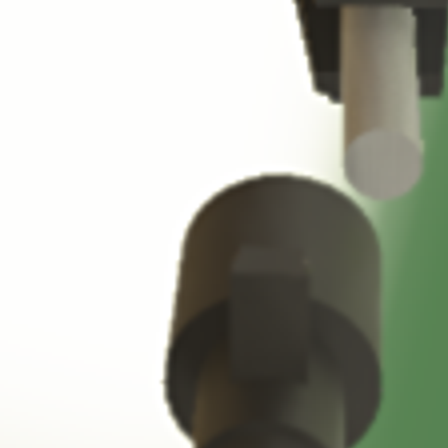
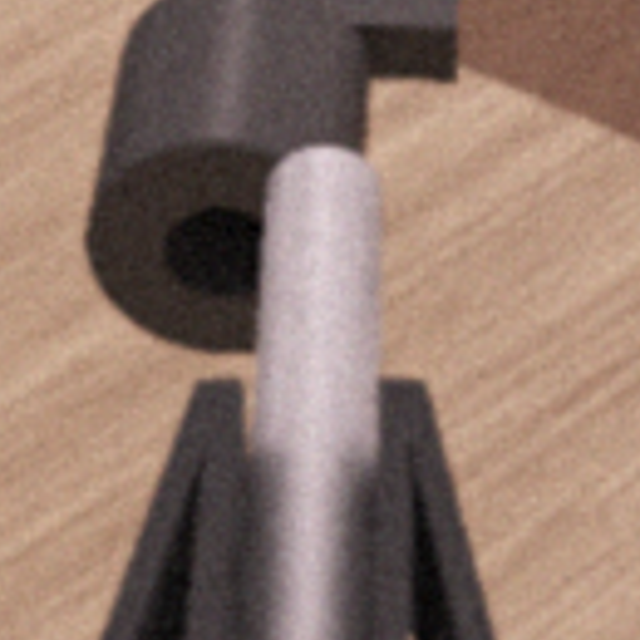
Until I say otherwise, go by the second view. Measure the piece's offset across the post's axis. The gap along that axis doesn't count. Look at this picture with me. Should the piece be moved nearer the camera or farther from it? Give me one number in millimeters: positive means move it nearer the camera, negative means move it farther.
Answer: +10 mm
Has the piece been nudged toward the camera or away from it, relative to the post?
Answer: Away from it
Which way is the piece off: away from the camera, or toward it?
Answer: away
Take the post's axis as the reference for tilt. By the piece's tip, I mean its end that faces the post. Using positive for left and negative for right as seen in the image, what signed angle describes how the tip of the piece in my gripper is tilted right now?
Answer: 1.5°
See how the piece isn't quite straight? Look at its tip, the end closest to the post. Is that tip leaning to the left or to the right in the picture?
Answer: Left
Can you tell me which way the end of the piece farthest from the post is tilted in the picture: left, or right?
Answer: Right
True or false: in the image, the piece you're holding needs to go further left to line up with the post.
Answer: False
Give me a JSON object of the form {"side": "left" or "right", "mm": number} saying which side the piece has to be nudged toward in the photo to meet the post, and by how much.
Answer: {"side": "right", "mm": 7}
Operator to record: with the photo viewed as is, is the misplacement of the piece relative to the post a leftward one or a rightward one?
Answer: Leftward
